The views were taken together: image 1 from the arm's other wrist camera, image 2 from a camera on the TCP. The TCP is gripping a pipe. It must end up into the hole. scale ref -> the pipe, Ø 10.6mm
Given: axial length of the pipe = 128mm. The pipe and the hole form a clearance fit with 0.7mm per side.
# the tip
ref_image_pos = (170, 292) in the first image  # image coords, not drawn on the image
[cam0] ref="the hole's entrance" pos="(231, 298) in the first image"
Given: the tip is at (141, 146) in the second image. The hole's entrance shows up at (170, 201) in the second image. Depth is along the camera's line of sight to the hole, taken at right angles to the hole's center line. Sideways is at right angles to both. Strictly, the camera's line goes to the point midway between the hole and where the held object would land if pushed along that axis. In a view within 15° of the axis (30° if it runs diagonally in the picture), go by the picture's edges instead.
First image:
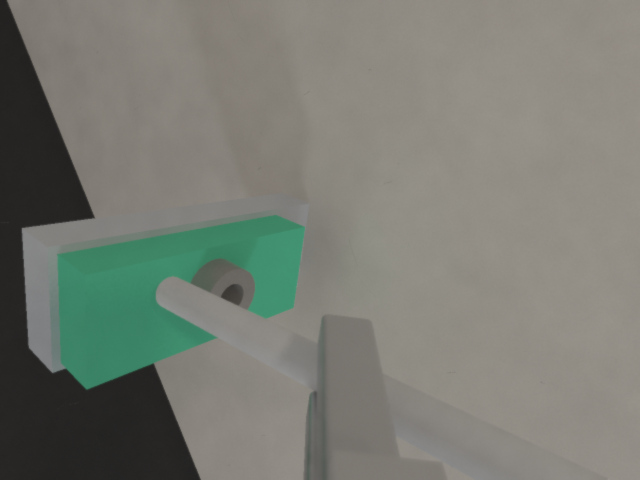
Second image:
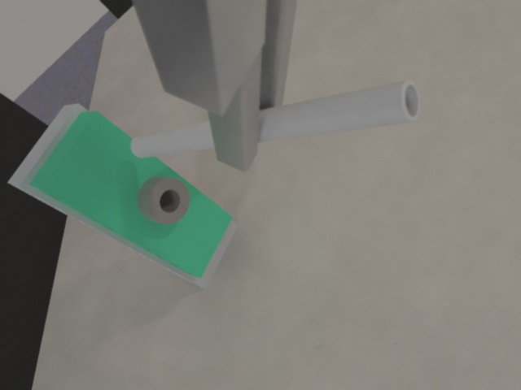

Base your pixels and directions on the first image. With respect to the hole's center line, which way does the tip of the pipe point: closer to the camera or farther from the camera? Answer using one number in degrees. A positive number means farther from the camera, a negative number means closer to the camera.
6

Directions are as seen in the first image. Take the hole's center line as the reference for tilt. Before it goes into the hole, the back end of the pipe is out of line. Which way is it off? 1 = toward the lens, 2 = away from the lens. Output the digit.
1

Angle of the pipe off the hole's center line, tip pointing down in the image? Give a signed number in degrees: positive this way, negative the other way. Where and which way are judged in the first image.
4

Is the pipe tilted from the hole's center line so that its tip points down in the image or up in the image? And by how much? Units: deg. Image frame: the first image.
Down, 4°

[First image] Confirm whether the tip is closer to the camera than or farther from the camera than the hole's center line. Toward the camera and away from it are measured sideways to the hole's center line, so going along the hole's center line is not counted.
Closer
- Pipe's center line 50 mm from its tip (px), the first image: (274, 345)
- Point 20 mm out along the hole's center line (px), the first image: (267, 319)
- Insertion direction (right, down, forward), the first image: [-0.75, -0.32, 0.57]
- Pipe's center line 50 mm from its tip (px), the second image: (209, 134)
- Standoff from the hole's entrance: 3.7 mm
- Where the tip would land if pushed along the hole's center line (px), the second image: (137, 146)
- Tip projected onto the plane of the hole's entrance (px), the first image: (163, 287)

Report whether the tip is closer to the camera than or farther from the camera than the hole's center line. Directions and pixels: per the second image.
Closer

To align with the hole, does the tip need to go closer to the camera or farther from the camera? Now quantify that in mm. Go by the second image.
Farther, 22.1 mm

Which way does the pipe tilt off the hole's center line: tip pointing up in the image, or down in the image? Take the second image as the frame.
Down

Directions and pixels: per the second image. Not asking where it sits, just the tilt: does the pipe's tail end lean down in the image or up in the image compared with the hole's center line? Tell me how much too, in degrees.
Up, 7°
